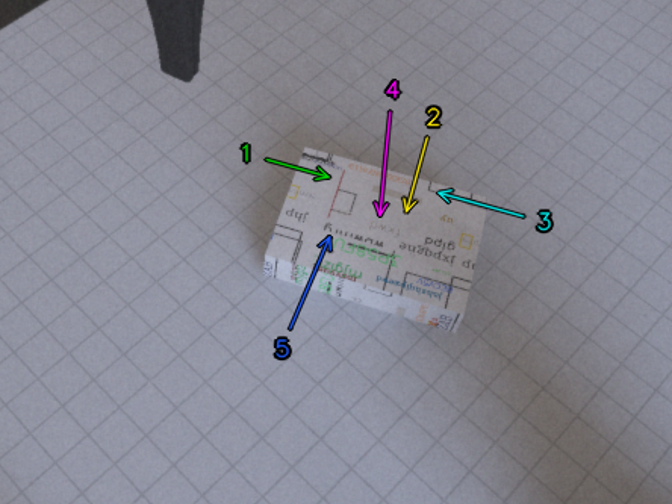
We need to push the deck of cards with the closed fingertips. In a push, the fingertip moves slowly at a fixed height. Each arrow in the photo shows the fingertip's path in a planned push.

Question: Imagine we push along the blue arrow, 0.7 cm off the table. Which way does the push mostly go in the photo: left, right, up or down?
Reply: up

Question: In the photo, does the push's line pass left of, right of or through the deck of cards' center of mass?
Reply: Left of it

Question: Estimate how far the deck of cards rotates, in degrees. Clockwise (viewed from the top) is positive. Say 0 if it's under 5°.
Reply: 23
